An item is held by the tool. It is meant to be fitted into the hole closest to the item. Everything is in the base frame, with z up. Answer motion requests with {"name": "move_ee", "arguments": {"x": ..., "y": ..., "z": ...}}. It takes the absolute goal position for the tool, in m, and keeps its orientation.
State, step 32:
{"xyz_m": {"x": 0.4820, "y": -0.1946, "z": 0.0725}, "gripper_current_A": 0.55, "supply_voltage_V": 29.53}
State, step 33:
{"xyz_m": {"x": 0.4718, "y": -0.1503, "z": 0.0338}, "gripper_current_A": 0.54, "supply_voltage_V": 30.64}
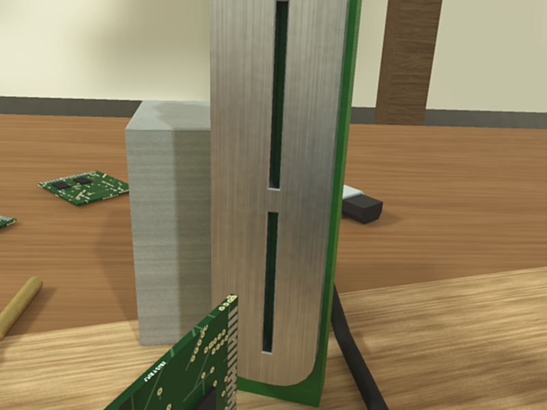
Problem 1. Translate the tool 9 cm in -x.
{"name": "move_ee", "arguments": {"x": 0.3818, "y": -0.1503, "z": 0.0338}}
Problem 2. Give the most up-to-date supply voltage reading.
30.64 V
